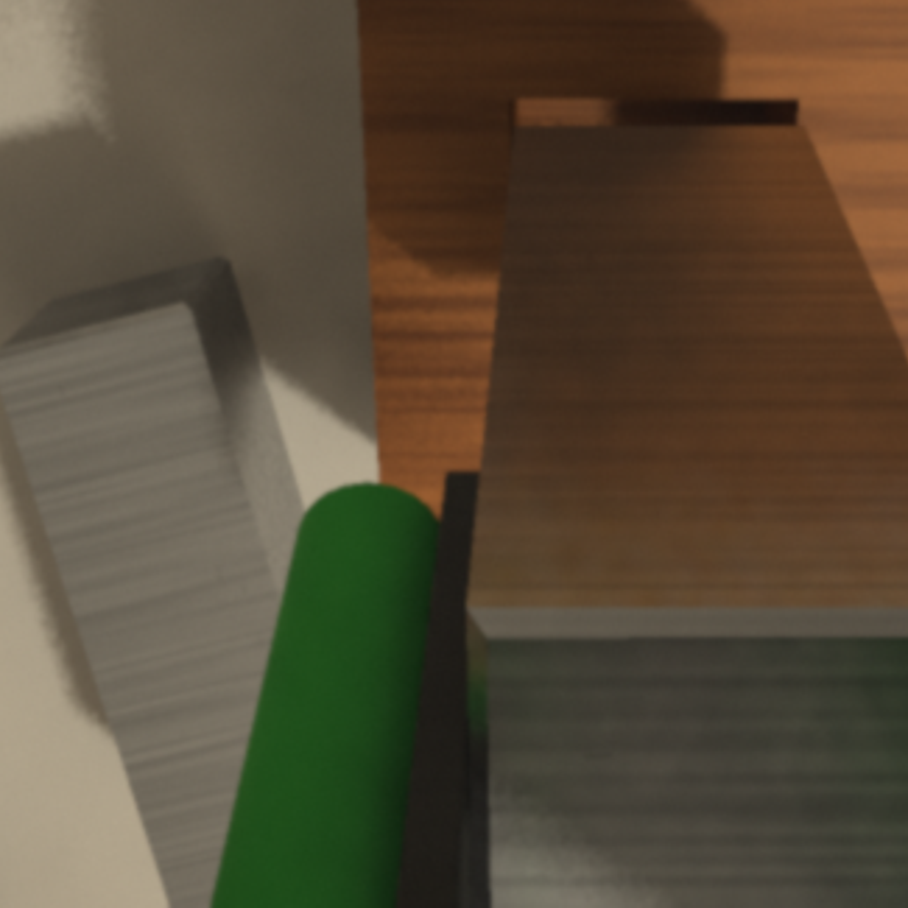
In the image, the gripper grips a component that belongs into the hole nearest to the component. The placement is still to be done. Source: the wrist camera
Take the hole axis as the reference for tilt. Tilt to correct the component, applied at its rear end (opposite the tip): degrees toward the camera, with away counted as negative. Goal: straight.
-5°
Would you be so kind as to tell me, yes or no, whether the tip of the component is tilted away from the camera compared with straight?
Yes
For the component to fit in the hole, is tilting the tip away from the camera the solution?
No
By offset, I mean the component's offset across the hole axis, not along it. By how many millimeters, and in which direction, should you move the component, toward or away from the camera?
2 mm away from the camera
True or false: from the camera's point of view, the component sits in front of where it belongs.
True
